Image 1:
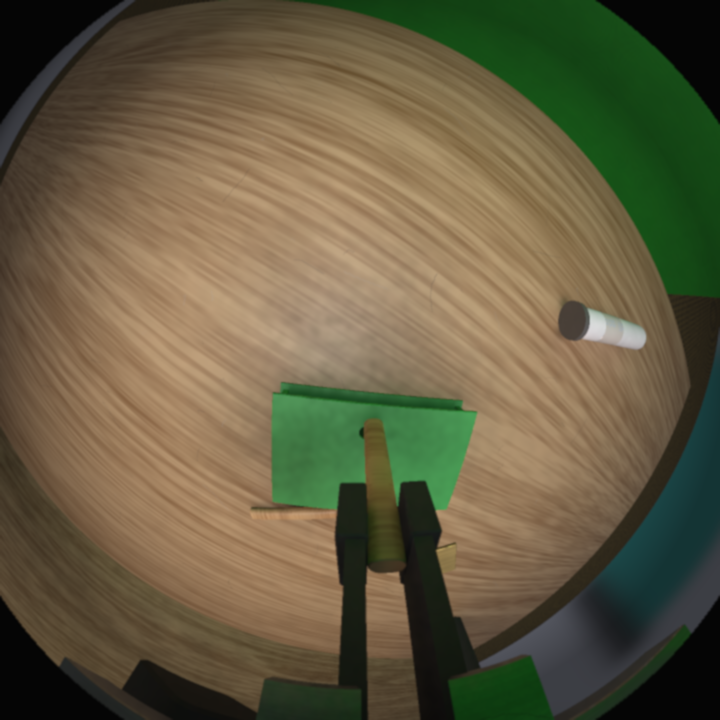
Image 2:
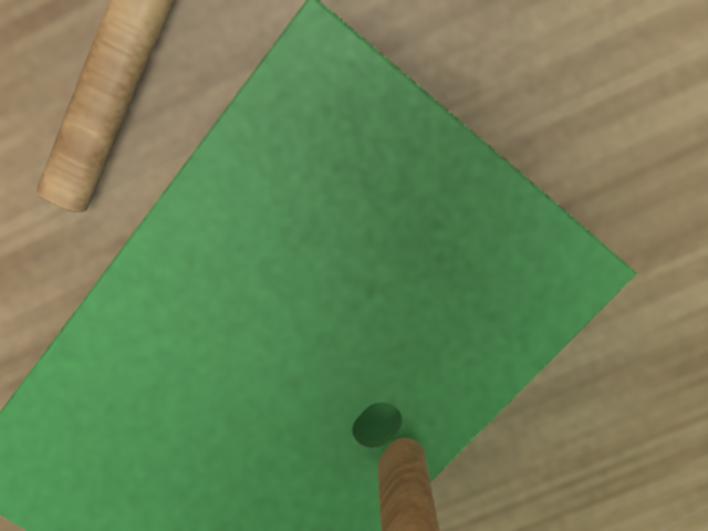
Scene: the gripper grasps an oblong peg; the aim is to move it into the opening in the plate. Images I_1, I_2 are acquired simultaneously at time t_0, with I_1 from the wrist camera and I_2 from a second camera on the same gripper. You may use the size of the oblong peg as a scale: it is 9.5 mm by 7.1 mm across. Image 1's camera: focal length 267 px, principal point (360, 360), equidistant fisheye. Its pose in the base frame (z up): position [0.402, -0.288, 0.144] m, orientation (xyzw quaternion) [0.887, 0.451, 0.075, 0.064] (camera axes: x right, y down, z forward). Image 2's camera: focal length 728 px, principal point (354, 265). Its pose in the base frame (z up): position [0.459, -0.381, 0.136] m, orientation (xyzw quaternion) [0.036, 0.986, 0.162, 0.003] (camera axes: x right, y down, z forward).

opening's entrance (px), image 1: (368, 433)
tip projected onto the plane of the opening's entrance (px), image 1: (372, 421)
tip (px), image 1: (373, 424)
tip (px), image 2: (401, 461)
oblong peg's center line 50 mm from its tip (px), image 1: (380, 493)
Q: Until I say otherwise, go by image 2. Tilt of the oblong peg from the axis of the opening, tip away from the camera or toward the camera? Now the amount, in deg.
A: away, 5 degrees
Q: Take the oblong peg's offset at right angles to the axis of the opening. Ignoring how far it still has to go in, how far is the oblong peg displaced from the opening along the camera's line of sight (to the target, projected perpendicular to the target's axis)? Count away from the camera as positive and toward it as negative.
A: +5.4 mm
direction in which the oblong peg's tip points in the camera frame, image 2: [0.00, -0.23, 0.97]
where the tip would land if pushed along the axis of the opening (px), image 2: (399, 449)
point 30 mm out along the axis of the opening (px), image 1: (375, 464)
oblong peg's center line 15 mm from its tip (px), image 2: (407, 508)
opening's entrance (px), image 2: (377, 425)
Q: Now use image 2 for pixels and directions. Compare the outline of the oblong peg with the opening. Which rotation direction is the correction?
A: Clockwise
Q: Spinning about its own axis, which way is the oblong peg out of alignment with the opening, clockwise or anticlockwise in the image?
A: It's out anticlockwise.
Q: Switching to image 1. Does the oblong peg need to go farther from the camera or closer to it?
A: Farther from the camera, by 5.5 mm.
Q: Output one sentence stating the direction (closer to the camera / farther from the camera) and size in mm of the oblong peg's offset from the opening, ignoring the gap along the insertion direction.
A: The oblong peg is 5.5 mm closer to the camera.
